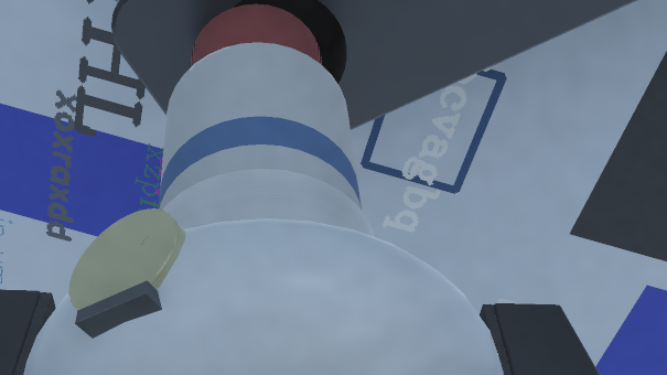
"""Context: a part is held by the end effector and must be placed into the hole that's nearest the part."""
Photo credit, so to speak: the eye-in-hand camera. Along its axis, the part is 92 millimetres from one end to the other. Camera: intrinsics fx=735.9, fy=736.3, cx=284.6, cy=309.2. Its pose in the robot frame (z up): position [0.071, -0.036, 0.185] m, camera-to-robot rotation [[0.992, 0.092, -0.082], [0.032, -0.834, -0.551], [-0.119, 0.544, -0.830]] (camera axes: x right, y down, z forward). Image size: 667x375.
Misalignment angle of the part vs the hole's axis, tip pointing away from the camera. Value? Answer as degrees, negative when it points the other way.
-2.4

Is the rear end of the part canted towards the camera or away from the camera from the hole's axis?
Away

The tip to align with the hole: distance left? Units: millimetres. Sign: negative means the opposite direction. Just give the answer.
-5

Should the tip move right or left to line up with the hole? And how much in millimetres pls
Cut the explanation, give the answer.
5 mm right

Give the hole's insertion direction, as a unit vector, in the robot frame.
[-0.12, 0.21, -0.97]

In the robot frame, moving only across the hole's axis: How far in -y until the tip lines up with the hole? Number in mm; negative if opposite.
-1

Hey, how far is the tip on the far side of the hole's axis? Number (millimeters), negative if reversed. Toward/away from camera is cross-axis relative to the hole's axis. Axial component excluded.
1

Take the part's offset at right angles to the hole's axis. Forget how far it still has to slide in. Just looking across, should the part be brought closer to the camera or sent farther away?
closer

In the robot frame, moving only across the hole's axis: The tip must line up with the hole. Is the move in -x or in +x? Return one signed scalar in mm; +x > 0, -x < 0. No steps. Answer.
5

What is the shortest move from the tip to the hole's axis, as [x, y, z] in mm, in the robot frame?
[4.6, 1.3, -0.3]
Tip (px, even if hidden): [256, 64]
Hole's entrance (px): [280, 56]
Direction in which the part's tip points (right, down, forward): [-0.04, -0.75, 0.67]

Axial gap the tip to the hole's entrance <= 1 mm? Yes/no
Yes
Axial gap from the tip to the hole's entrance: 1 mm
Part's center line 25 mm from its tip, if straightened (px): [251, 135]
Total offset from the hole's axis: 5 mm
